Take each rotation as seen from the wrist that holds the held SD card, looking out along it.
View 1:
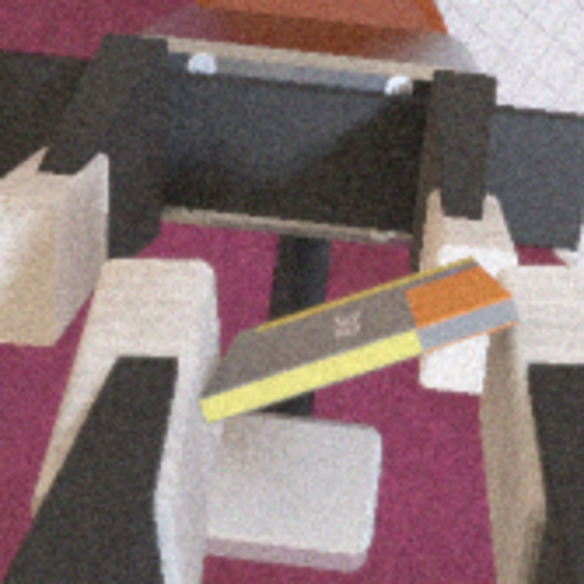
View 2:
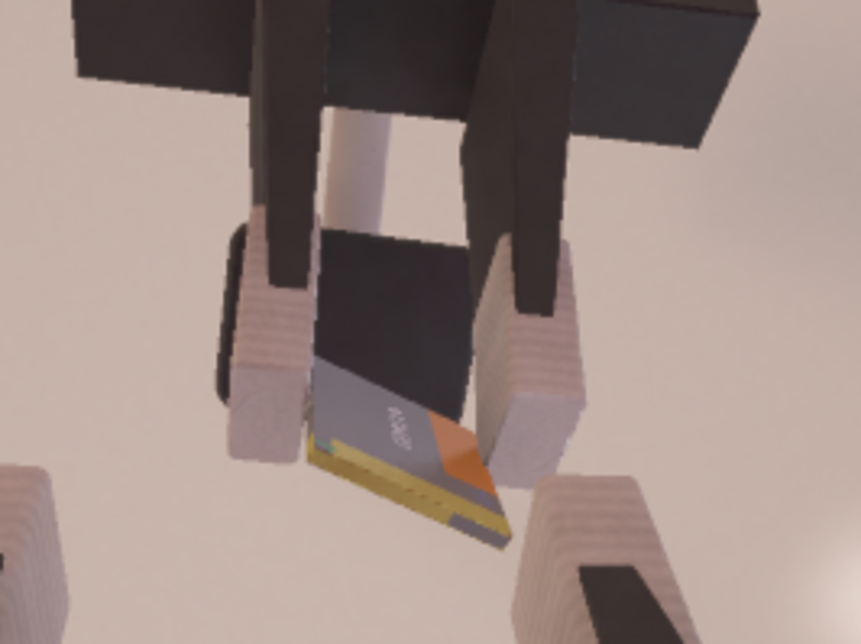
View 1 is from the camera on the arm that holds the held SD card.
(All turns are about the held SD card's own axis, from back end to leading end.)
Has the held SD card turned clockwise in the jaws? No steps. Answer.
No
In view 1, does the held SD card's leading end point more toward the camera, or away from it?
Away
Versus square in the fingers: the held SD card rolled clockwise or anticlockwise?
Anticlockwise
